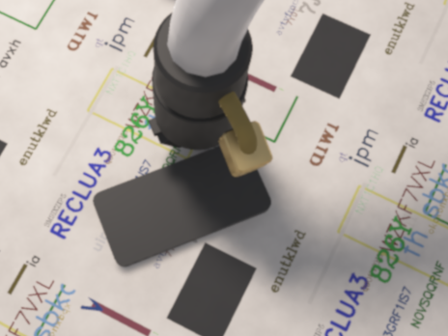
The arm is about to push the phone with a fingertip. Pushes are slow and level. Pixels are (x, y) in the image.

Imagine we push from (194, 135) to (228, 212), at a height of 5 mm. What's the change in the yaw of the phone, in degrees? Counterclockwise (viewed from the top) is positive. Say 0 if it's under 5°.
-41
